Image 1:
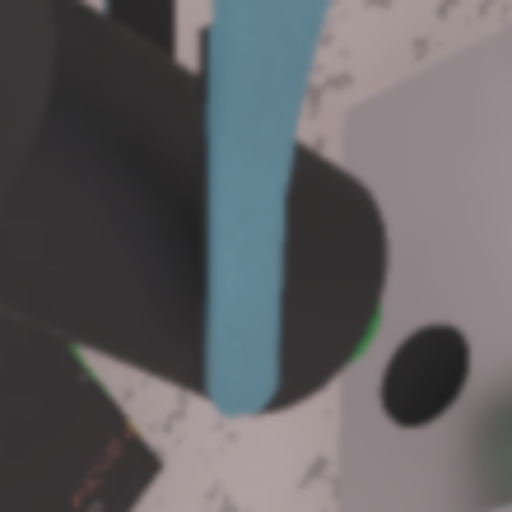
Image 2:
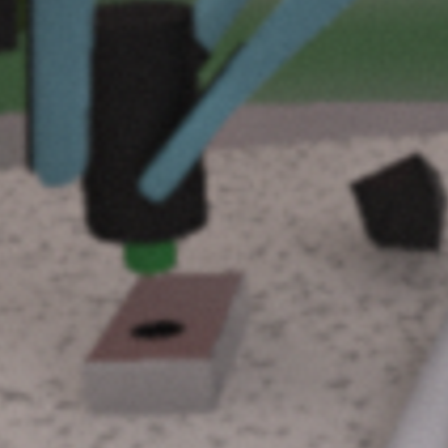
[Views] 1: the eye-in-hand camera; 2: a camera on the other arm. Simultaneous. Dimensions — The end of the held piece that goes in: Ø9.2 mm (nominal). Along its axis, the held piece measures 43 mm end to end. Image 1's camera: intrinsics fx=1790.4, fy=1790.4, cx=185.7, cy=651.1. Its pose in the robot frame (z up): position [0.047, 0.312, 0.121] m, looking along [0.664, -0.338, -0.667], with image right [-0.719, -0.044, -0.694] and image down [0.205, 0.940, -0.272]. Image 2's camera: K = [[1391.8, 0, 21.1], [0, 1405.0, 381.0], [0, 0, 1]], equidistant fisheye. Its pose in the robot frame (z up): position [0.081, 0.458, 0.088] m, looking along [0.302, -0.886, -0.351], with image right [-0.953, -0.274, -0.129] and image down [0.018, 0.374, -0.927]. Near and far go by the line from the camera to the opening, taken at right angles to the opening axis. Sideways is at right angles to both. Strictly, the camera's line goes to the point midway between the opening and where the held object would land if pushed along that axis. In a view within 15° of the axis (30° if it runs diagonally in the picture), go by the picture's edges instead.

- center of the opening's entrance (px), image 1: (424, 375)
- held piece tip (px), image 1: (339, 320)
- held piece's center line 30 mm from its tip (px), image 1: (83, 183)
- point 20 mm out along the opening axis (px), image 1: (273, 281)
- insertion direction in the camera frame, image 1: [0.69, 0.27, 0.67]
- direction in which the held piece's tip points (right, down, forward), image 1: [0.67, 0.19, 0.72]
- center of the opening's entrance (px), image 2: (157, 330)
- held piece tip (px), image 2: (151, 264)
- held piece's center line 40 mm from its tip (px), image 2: (129, 33)
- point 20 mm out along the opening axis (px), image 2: (145, 217)
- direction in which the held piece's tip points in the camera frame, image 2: [0.12, 0.89, 0.45]
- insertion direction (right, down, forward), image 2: [0.13, 0.93, 0.35]
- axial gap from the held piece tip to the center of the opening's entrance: 11.7 mm
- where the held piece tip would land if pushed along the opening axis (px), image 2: (157, 329)
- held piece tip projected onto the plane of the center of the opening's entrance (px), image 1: (425, 373)
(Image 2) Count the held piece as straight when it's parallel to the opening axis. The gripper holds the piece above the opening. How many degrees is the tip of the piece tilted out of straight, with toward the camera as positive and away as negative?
-6°
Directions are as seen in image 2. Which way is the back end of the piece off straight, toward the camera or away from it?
Toward the camera, by 6°.
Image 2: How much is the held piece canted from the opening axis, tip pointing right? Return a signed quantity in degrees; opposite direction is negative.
-1
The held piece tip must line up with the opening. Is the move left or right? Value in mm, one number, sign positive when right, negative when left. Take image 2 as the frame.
-0.1
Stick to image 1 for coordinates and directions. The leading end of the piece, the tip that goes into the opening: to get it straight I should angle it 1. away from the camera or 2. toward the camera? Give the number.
2
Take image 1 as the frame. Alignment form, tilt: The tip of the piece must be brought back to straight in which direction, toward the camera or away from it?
The tip must be brought back 5° toward the camera.
